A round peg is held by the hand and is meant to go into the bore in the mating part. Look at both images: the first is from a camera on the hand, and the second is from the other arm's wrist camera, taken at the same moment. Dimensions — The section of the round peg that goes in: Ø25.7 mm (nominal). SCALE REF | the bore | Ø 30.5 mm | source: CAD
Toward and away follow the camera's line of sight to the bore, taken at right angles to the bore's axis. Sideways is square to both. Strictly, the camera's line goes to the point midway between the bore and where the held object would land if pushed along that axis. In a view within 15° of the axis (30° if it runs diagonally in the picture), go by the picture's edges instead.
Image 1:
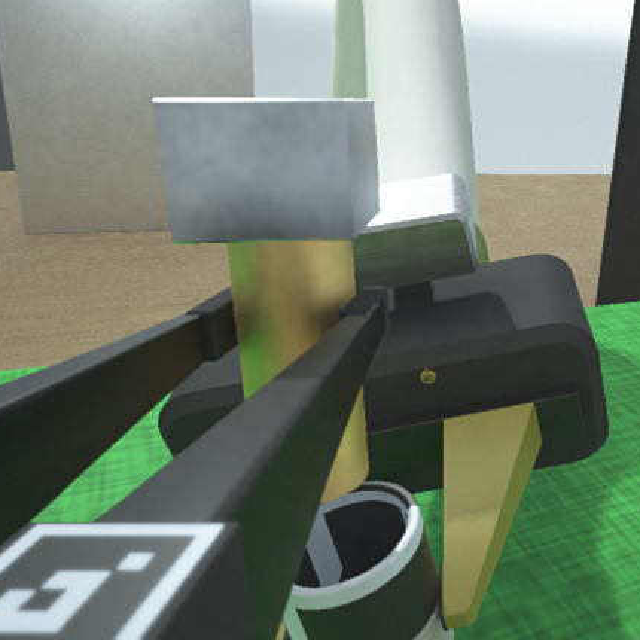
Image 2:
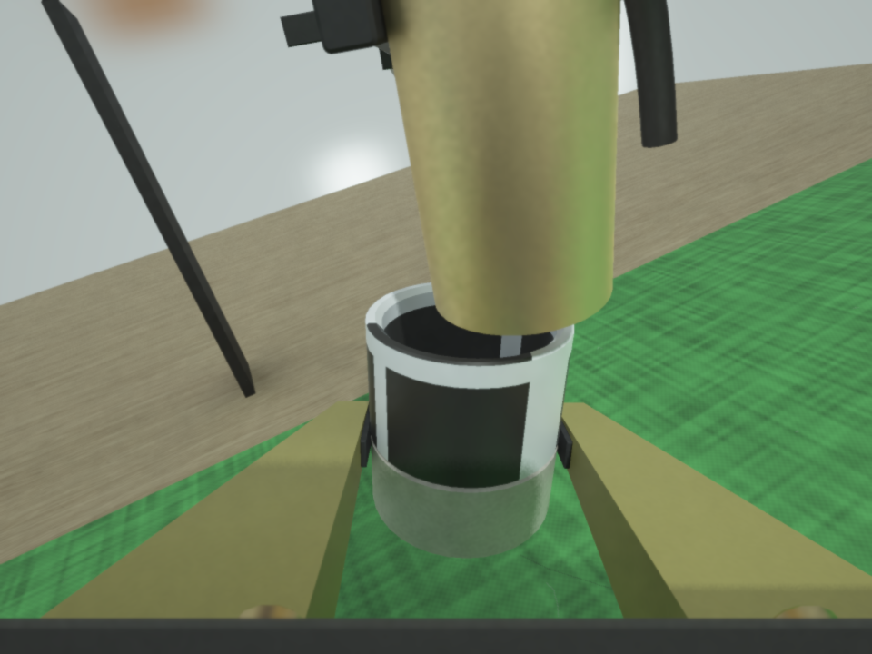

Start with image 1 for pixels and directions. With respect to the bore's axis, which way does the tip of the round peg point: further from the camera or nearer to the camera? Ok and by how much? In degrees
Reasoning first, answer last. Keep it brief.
If it were straight, the round peg would be seen about 58° from end-on
It's seen about 61° from end-on
Its rear end leans 61 - 58 = 3° further from the camera, so its tip points nearer to the camera
Answer: nearer, 3°
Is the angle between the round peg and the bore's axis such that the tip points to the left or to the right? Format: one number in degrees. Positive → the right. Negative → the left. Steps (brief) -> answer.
Tip at (313, 475)
50 mm back along its center line: (293, 273)
If it were straight, that would be at (245, 286)
The difference has a component of 50.0 px to the right
At about 4.92 px/mm, that's 50.0 / 4.92 = 10.2 mm
Its rear end leans asin(10.2 / 50) = 12° that way, so its tip points to the left
Answer: -12
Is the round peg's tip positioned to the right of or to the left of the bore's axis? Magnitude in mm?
left, 1.7 mm
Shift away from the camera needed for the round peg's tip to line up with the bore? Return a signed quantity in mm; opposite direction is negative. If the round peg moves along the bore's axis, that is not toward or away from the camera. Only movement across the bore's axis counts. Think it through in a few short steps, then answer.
Image 1: tip at (313, 475), bore at (341, 531)
Image 2: tip at (520, 288), bore at (469, 314)
Let g be the gap along the axis, d the offset away from image 1's camera, and s the offset to the right in image 1
s ≈ -1.7 mm
In image 1 it looks 14.7 mm out along the axis: 0.8 g + 0.6 d = 14.7
In image 2 it looks 4.2 mm out along the axis: 0.92 g - 0.35 d - 0.18 s = 4.2
Solving: g = 9.0 mm, d = 12.5 mm
Answer: -12.5
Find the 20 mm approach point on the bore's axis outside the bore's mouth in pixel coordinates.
(316, 460)
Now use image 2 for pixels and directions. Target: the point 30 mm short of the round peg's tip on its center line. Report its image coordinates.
(503, 62)
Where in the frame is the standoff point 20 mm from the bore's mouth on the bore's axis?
(474, 198)
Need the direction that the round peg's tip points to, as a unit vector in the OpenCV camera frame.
[0.15, 0.84, 0.51]
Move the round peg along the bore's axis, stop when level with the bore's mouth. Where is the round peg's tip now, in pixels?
(515, 342)
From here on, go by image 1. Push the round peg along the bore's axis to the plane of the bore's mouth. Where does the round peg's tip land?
(324, 505)
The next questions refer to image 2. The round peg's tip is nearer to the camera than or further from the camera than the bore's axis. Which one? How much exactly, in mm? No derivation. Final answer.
nearer, 10.0 mm
